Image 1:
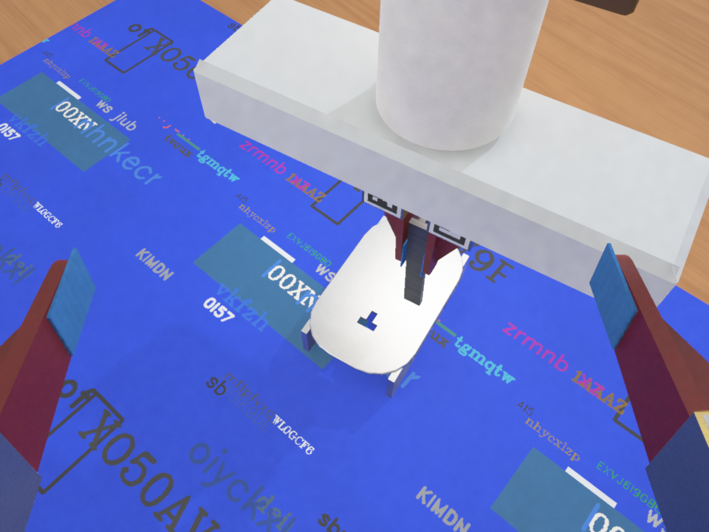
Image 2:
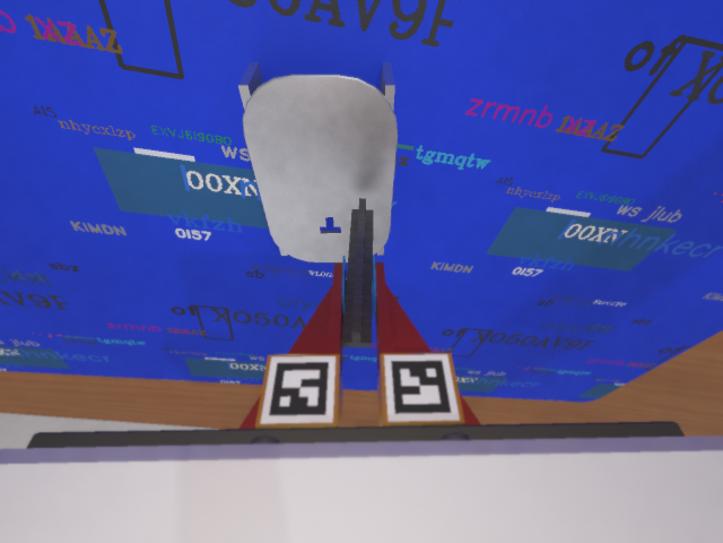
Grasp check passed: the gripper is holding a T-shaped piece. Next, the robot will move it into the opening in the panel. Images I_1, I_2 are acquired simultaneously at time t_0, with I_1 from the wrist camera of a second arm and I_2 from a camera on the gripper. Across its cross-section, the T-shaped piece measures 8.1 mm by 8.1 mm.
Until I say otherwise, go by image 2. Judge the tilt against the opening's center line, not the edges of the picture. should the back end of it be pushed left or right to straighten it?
right
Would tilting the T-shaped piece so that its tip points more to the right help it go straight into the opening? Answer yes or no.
no
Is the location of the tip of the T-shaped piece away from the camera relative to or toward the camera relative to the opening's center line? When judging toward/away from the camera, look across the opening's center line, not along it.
Toward
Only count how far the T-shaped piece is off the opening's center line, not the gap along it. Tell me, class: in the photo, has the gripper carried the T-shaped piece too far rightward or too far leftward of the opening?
It has carried it too far rightward.
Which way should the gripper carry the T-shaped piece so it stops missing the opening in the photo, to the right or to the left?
It should carry it to the left.
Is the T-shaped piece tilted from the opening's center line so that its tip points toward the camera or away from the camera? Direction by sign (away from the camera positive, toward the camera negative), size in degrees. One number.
0
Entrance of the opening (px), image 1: (370, 319)
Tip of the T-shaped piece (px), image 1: (415, 295)
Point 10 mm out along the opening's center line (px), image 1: (370, 308)
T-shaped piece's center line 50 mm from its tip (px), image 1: (422, 228)
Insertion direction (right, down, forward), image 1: [-0.01, 0.54, 0.84]
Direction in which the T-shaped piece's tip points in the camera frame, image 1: [0.03, 0.56, 0.83]
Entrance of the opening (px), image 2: (330, 225)
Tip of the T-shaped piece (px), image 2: (362, 207)
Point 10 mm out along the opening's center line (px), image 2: (328, 242)
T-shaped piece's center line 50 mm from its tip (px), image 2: (357, 322)
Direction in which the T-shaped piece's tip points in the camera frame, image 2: [0.02, -0.76, 0.65]
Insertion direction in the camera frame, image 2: [-0.02, -0.76, 0.65]
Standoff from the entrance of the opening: 8.6 mm
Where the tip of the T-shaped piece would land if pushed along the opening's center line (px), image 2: (362, 192)
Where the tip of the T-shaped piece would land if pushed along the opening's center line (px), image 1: (413, 305)
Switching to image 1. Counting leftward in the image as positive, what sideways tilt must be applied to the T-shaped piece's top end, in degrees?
-2°
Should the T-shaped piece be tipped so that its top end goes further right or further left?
right
